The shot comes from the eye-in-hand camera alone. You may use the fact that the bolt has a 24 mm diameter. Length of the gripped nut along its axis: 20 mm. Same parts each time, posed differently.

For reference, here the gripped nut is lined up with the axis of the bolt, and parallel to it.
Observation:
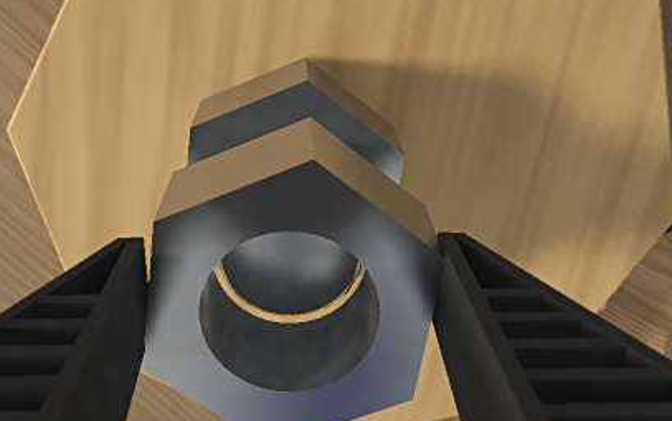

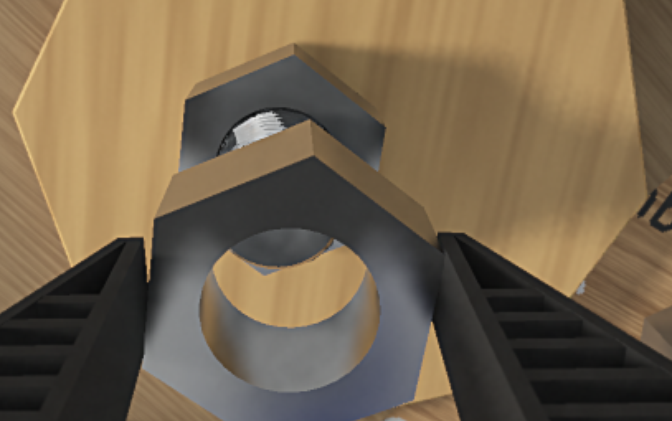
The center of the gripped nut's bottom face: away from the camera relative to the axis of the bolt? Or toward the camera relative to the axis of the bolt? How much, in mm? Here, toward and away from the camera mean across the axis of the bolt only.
away, 4.8 mm
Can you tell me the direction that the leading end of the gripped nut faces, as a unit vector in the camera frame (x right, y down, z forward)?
[0.00, -0.39, 0.92]

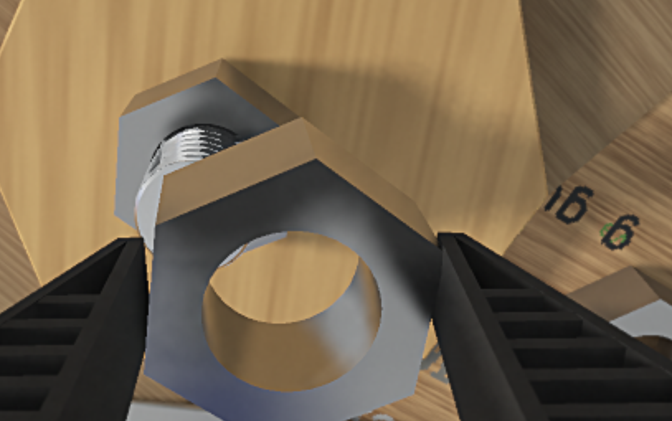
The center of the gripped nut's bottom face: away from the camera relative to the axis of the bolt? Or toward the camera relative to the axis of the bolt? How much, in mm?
toward, 8.7 mm
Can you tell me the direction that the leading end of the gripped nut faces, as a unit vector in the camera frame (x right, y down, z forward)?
[-0.08, -0.42, 0.90]

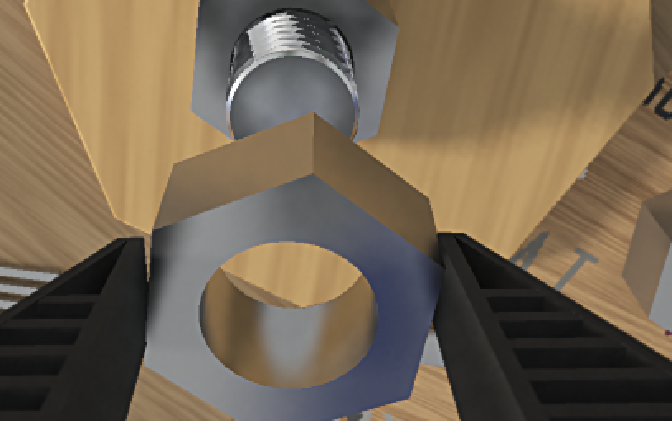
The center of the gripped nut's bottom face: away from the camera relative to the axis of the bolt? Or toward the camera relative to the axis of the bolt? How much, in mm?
away, 11.2 mm
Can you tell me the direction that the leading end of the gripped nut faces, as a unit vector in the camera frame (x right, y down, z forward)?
[0.03, -0.54, 0.84]

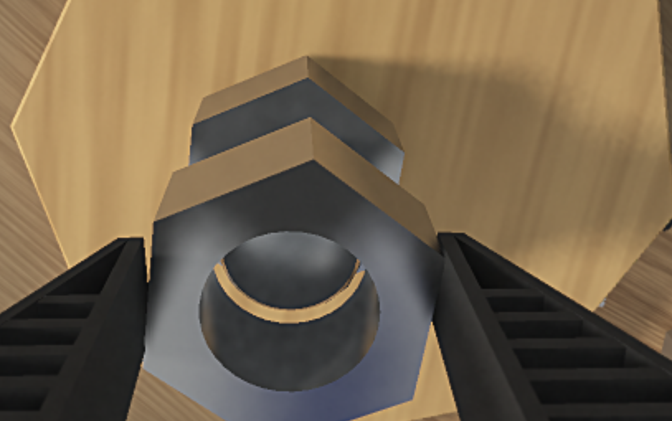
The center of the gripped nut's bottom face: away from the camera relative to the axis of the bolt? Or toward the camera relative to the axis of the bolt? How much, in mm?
away, 0.1 mm
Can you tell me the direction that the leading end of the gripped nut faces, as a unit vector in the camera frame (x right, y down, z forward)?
[0.00, -0.43, 0.90]

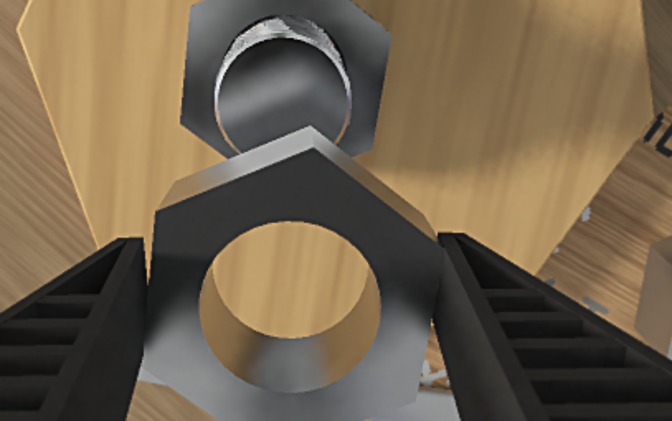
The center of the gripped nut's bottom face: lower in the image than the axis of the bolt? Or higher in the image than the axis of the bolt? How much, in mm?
lower, 22.0 mm
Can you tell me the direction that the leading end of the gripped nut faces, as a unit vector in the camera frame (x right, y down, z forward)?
[0.00, -0.30, 0.95]

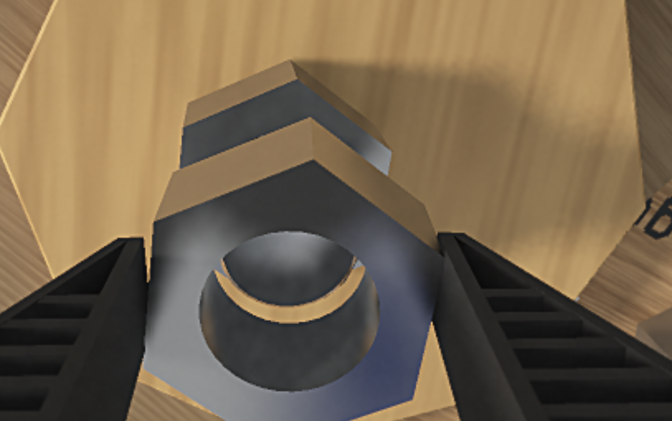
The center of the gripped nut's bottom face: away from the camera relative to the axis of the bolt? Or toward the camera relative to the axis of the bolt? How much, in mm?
toward, 0.1 mm
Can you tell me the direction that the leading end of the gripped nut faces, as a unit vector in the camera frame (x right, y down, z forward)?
[0.00, -0.43, 0.90]

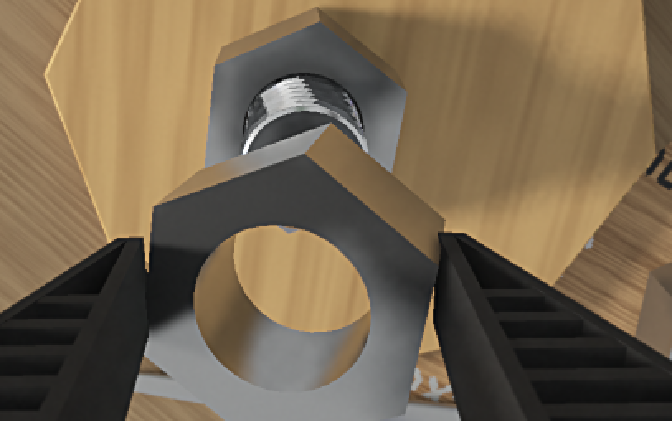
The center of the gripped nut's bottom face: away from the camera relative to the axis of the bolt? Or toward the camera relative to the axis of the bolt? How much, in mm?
away, 7.4 mm
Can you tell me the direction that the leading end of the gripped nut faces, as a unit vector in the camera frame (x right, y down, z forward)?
[0.21, -0.35, 0.91]
